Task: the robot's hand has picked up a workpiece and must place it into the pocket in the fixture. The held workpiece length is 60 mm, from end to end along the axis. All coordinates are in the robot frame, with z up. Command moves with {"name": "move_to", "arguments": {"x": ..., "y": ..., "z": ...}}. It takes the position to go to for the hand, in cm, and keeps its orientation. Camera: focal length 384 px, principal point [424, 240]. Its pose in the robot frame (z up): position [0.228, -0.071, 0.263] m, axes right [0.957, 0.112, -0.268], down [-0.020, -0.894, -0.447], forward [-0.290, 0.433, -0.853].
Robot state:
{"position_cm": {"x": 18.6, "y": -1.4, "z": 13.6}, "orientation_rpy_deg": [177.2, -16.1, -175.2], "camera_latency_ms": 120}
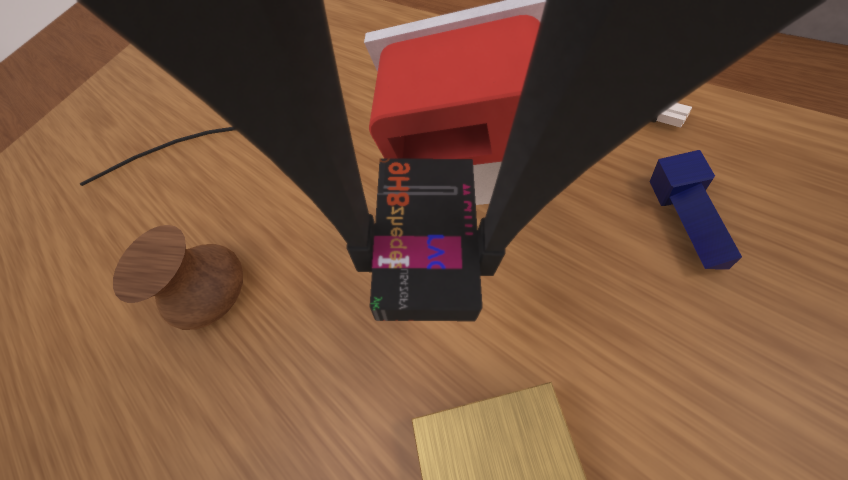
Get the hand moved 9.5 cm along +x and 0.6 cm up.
{"name": "move_to", "arguments": {"x": 28.1, "y": -1.4, "z": 14.2}}
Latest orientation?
[177.2, -16.1, -175.2]
